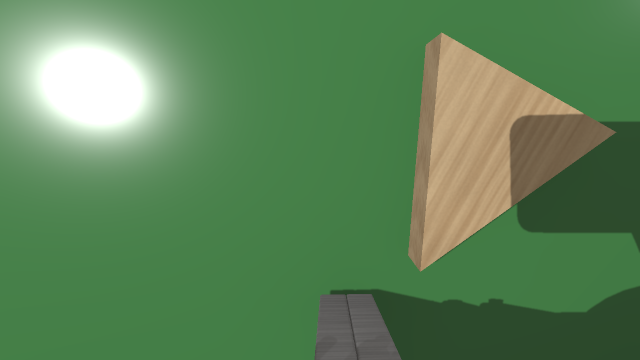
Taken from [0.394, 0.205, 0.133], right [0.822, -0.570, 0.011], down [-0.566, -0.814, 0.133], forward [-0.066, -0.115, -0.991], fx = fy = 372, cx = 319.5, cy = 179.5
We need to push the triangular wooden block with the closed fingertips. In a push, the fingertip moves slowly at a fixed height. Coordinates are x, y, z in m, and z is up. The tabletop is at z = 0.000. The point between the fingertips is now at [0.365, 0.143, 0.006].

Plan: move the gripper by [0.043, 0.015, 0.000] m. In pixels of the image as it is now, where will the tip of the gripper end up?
[422, 218]

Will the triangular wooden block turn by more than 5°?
Yes

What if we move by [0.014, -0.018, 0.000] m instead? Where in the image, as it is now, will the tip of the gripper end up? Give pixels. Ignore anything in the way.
[407, 335]

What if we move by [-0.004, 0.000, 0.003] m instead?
[338, 328]
